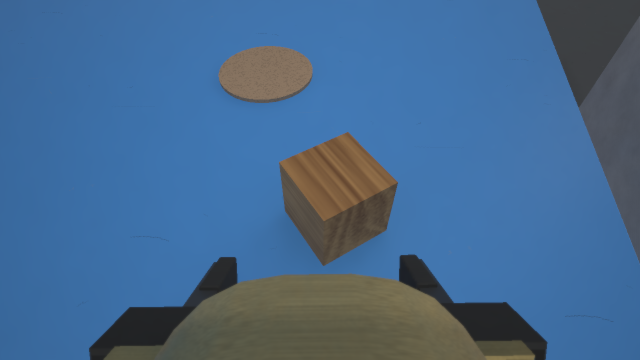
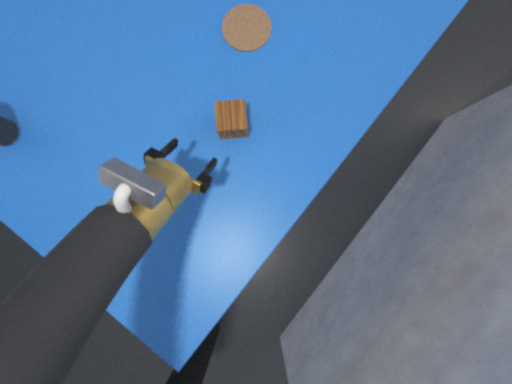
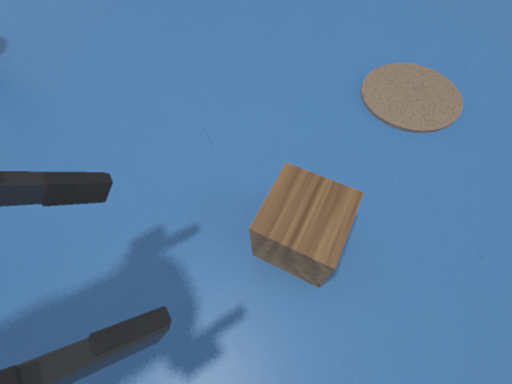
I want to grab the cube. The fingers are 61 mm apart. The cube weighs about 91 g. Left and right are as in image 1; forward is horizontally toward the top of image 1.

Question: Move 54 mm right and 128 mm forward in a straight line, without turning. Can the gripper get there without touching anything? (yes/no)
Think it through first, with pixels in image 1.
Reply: Path of the gripper's tip: (318, 273) to (408, 76)
Height above the table: 96 mm to 96 mm
Nothing is in the way.
Answer: yes
